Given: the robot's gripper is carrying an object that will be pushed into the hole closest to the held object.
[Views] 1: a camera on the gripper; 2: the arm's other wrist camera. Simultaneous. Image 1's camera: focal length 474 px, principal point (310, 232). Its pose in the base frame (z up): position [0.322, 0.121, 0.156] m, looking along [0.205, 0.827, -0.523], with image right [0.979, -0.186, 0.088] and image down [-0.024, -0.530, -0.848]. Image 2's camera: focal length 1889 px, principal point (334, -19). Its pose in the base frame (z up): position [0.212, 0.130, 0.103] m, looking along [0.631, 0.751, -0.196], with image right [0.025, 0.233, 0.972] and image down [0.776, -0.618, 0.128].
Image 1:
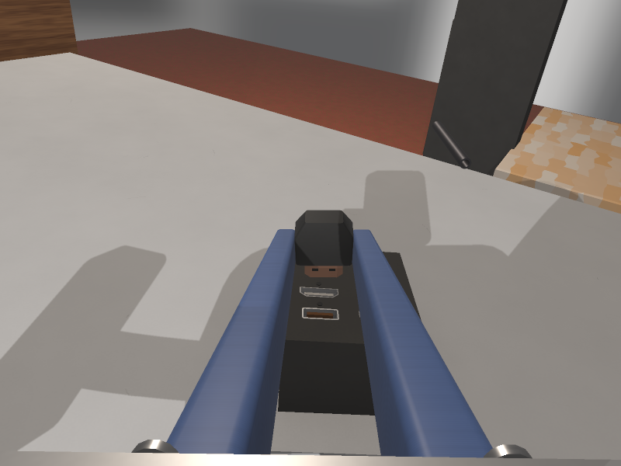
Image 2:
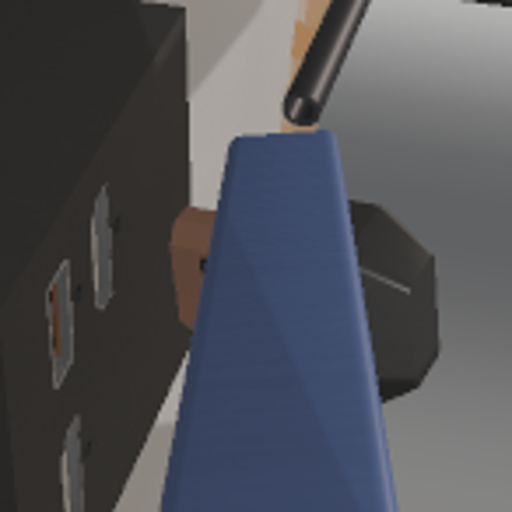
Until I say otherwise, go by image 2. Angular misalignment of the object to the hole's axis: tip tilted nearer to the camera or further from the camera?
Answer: further

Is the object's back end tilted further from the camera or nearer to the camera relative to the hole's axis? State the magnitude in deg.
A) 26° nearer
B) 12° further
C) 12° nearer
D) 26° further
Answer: C

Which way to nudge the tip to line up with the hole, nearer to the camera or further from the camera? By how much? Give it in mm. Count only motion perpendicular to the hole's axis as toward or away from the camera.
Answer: 0.5 mm nearer

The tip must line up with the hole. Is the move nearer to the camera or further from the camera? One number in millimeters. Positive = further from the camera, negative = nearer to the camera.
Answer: -0.5
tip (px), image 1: (323, 273)
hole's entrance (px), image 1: (319, 292)
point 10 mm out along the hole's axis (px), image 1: (321, 271)
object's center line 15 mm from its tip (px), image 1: (323, 244)
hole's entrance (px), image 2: (101, 252)
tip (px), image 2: (183, 272)
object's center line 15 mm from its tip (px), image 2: (311, 298)
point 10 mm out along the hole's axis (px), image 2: (190, 267)
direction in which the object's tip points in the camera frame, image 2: [-0.91, -0.12, 0.39]
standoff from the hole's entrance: 9.1 mm
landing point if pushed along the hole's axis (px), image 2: (101, 258)
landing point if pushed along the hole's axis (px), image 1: (321, 292)

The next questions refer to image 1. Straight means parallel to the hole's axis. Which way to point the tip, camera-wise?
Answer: Toward the camera.

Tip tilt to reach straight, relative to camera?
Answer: 11° toward the camera.
